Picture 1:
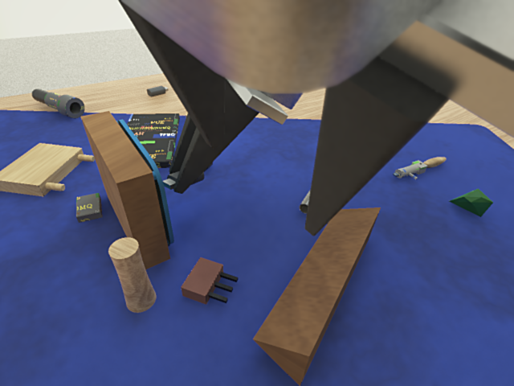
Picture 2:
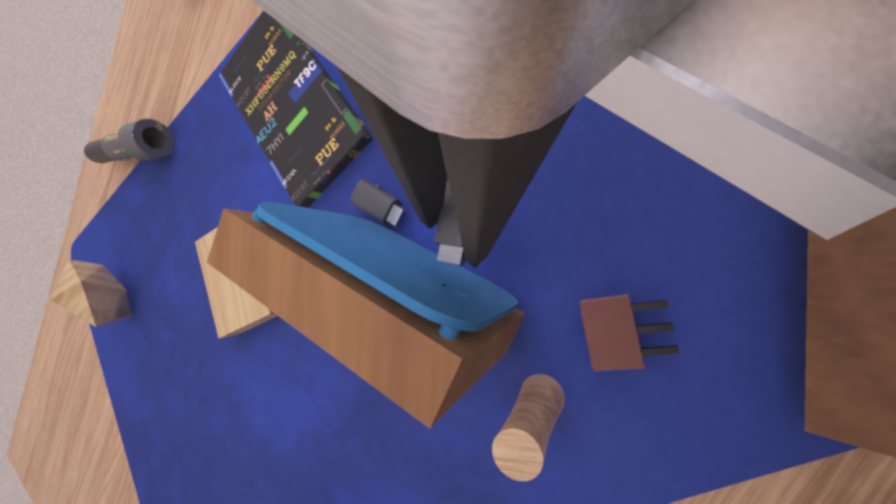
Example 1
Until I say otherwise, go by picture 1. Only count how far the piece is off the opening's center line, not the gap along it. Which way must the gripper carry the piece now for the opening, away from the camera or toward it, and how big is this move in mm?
Toward the camera, 3.9 mm.

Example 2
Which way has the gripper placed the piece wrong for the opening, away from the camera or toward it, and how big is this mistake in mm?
Away from the camera, 3.9 mm.

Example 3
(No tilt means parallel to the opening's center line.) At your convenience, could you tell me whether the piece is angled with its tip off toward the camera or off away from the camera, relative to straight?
Toward

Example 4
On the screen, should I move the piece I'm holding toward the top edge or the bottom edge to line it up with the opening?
bottom

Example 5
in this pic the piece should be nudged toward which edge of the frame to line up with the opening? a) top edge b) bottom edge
b

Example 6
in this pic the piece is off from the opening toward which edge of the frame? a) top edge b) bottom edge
a
